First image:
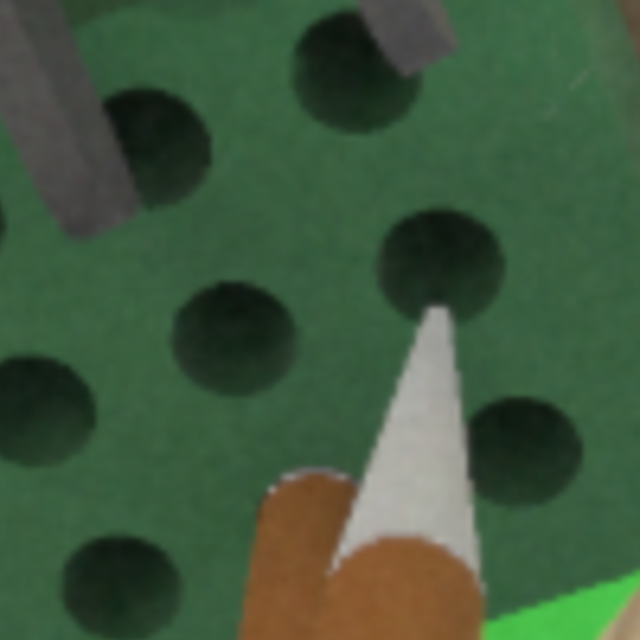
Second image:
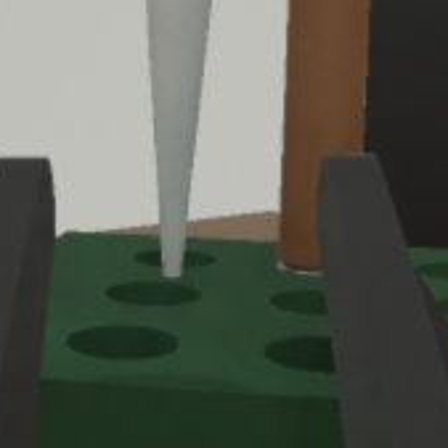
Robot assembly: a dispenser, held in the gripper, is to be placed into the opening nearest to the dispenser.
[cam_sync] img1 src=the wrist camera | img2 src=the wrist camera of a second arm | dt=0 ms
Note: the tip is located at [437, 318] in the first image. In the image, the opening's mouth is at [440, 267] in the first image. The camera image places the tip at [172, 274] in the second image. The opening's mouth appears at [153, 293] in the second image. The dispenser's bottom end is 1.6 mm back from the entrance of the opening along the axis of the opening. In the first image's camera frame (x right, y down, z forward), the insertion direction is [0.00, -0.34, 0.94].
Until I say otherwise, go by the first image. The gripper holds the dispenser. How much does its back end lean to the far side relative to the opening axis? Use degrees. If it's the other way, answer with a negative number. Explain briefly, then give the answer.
If it were straight, the dispenser would be seen about 26° from end-on
It's seen about 22° from end-on
Its back end leans 26 - 22 = 4° to the near side, so its tip points to the far side
So: -4
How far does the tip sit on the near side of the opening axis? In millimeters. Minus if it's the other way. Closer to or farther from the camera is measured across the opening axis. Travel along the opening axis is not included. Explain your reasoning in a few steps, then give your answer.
The first image: tip at [437, 318], opening at [440, 267]
The second image: tip at [172, 274], opening at [153, 293]
Let g be the gap along the axis, d the offset away from the first image's camera, and s the offset to the right in the first image
s ≈ -0.1 mm
In the first image it looks 4.5 mm out along the axis: 0.41 g + 0.91 d = 4.5
In the second image it looks 2.4 mm out along the axis: 0.97 g + 0.22 d + 0.13 s = 2.4
Solving: g = 1.5 mm, d = 4.3 mm
So: -4.3
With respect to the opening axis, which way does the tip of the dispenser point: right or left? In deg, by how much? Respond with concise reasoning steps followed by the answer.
Tip at [437, 318]
50 mm back along its center line: [406, 581]
If it were straight, that would be at [426, 621]
The difference has a component of 21.8 px left
At about 14.07 px/mm, that's 21.8 / 14.07 = 1.5 mm
Its back end leans asin(1.5 / 50) = 2° that way, so its tip points right
So: right, 2 degrees
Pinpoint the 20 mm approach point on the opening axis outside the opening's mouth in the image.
[436, 368]
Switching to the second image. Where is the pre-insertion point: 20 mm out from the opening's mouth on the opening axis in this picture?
[157, 130]
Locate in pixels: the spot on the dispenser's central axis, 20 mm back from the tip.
[175, 117]
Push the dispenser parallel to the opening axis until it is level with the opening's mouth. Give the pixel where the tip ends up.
[171, 286]
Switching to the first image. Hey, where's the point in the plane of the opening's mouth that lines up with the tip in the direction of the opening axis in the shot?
[437, 310]
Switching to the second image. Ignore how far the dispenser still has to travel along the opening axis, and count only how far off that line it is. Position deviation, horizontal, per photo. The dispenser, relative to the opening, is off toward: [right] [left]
Right
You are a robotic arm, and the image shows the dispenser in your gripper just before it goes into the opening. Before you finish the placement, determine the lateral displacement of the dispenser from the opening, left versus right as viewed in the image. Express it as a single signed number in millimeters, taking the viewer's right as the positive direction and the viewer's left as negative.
+2.3 mm
